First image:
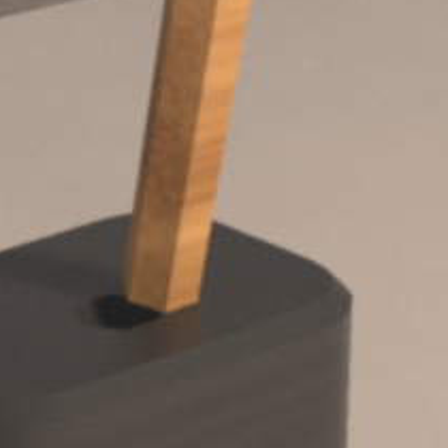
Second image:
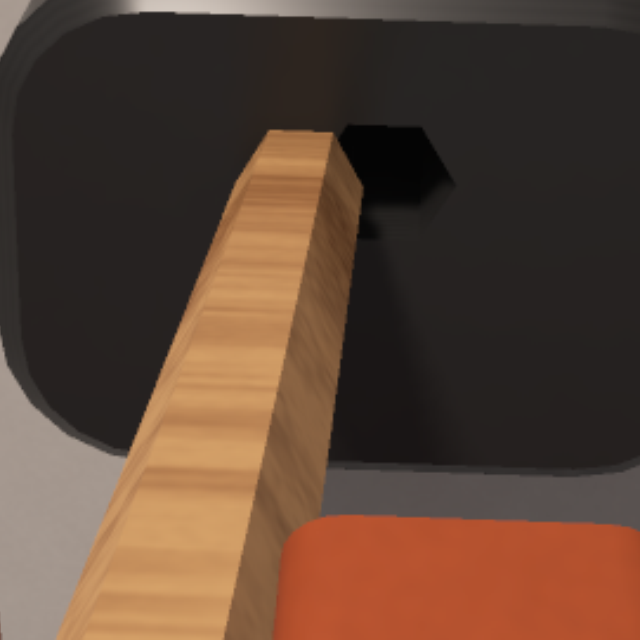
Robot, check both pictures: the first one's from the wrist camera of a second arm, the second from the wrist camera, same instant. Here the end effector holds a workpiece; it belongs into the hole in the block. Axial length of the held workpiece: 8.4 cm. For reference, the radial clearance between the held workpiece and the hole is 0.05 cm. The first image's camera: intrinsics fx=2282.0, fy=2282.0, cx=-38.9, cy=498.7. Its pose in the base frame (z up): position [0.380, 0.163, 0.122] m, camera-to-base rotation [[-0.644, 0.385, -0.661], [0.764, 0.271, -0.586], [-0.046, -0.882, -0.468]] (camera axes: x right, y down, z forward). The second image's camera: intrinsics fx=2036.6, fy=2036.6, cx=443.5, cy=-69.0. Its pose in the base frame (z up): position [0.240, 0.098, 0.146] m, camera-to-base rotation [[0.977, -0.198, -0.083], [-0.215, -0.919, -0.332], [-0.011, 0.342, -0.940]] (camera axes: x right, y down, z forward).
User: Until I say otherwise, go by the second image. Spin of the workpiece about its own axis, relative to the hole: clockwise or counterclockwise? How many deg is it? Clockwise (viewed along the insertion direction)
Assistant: 0°

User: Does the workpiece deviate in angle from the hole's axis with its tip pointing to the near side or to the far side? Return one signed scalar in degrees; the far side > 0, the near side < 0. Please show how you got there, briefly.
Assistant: If it were straight, the workpiece would be seen about 27° from end-on
It's seen about 14° from end-on
Its tail end leans 27 - 14 = 13° to the near side, so its tip points to the far side
Answer: 13
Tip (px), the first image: (159, 289)
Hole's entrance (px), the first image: (117, 311)
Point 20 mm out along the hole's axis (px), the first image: (114, 104)
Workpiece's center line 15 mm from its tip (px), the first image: (182, 150)
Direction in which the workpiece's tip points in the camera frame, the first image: [-0.08, 0.77, 0.63]
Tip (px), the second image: (299, 185)
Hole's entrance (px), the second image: (383, 183)
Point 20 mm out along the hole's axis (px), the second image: (367, 364)
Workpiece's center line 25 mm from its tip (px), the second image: (266, 312)
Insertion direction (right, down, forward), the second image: [0.01, -0.34, 0.94]
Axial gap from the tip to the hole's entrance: 0.9 mm
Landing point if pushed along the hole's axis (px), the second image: (300, 178)
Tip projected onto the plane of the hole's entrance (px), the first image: (159, 298)

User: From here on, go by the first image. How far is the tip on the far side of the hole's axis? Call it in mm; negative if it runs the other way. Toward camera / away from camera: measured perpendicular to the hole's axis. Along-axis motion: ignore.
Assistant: 3.0

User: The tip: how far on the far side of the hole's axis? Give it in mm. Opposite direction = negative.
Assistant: 3.0

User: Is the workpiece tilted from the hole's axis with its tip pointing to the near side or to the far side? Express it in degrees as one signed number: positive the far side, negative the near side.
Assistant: 11

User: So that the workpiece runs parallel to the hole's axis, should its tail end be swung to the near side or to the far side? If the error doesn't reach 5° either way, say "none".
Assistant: Far side
